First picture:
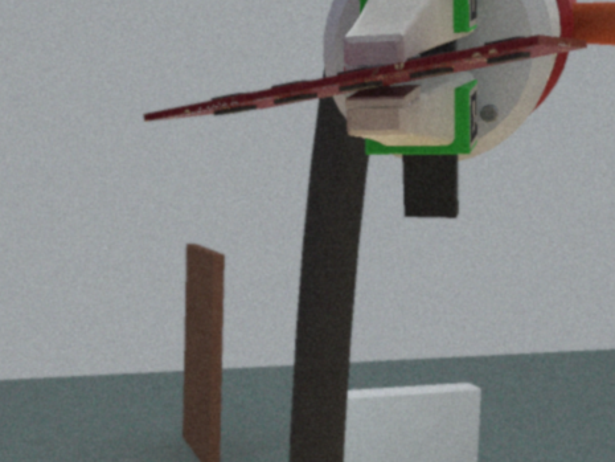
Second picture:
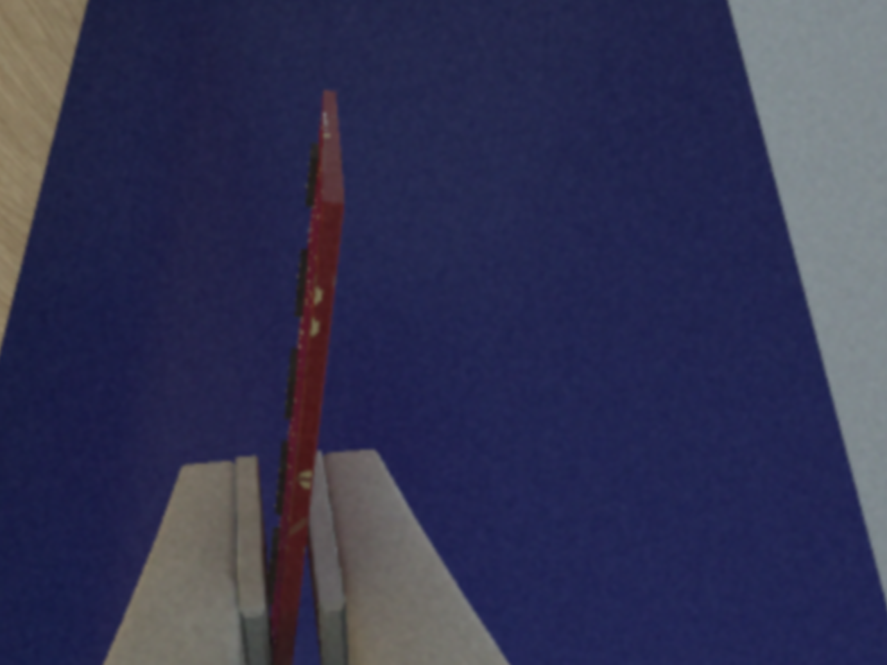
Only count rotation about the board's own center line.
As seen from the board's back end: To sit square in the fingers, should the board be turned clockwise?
no
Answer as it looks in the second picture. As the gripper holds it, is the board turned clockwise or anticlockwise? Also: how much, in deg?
clockwise, 9°
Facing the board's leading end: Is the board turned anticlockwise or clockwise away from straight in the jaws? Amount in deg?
anticlockwise, 9°
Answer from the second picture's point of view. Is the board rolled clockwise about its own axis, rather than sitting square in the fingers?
yes
